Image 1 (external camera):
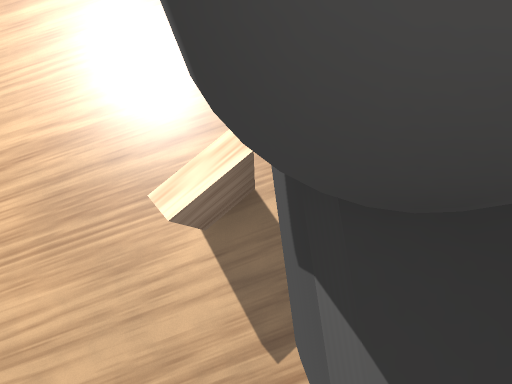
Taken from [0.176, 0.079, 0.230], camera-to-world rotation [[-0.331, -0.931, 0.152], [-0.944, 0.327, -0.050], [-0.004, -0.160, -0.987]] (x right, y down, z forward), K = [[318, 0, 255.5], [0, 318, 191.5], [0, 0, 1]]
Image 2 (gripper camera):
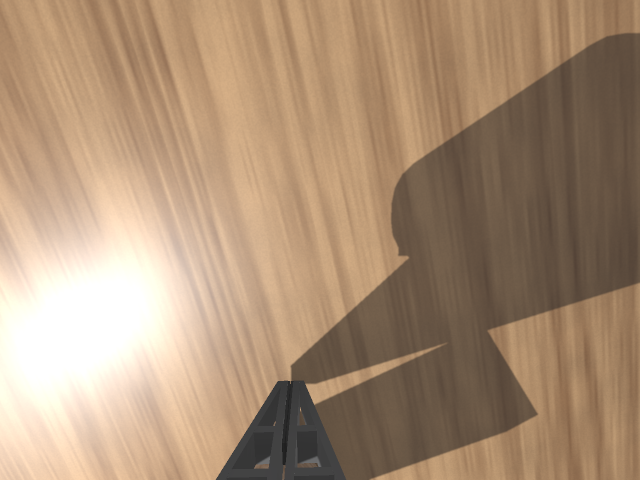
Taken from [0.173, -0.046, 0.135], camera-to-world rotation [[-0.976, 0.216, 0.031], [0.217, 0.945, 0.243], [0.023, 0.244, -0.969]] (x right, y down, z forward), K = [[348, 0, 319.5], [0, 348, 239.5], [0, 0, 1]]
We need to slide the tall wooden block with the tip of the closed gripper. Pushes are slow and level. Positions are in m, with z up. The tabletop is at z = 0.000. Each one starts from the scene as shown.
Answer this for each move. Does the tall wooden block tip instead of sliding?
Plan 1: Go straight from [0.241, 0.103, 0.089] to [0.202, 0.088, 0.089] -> Yes
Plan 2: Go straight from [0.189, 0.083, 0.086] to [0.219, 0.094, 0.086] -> Yes
